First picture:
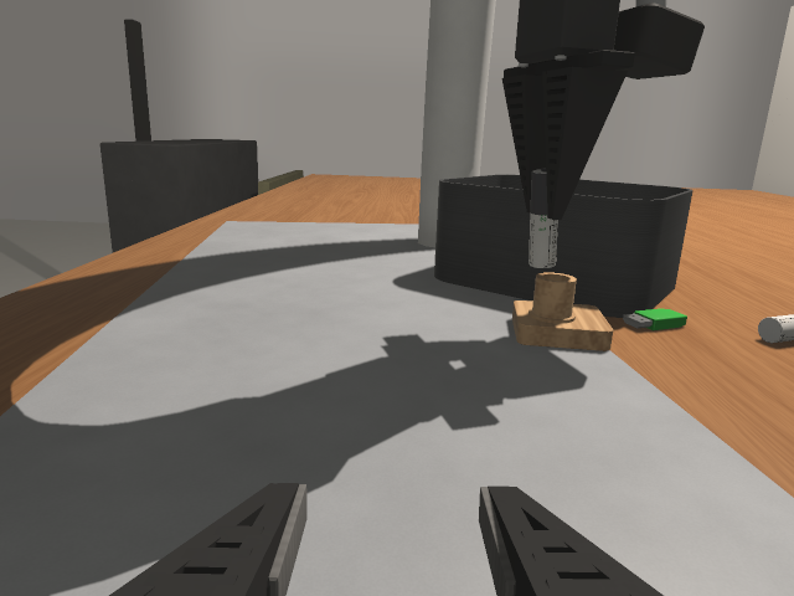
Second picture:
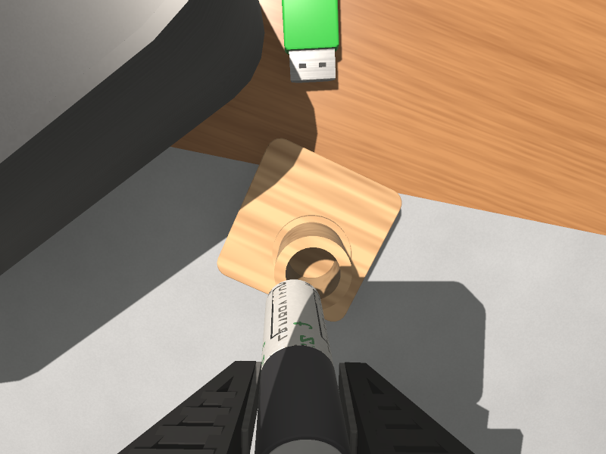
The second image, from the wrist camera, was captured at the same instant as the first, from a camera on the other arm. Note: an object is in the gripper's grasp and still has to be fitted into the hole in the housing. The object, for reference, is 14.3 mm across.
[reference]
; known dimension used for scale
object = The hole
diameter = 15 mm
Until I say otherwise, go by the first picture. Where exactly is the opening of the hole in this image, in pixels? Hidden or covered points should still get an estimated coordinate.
[556, 277]
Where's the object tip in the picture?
[542, 264]
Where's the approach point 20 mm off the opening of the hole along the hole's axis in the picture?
[560, 240]
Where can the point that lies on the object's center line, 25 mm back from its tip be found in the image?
[544, 219]
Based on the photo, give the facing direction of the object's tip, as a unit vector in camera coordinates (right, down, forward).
[0.06, 0.93, 0.37]
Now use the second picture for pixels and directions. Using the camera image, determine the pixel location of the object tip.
[293, 303]
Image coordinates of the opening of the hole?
[313, 274]
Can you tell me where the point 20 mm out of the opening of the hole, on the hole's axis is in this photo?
[315, 302]
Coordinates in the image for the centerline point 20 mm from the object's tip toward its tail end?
[296, 349]
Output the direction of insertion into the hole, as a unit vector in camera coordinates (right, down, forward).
[0.00, -0.19, 0.98]
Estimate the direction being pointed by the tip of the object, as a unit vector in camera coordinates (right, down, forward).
[-0.05, -0.30, 0.95]
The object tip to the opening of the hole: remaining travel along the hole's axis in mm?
6.1 mm
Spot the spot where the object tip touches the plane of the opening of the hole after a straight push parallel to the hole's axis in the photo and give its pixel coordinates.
[293, 295]
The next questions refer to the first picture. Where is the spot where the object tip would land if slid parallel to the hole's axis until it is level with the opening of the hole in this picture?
[540, 275]
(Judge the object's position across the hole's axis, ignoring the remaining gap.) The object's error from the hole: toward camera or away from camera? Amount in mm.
Away from camera, 0.9 mm.
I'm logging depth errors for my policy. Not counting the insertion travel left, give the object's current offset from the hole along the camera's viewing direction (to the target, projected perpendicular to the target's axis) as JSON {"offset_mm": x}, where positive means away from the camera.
{"offset_mm": 0.9}
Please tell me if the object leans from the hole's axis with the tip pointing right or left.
Right
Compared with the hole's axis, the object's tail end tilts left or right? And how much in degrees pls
4° left
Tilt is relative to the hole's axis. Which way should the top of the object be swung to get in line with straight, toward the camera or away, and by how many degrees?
Away from the camera, 6°
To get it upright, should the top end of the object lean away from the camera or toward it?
away
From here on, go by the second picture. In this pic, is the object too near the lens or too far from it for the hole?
Too far
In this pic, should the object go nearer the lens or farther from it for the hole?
Nearer
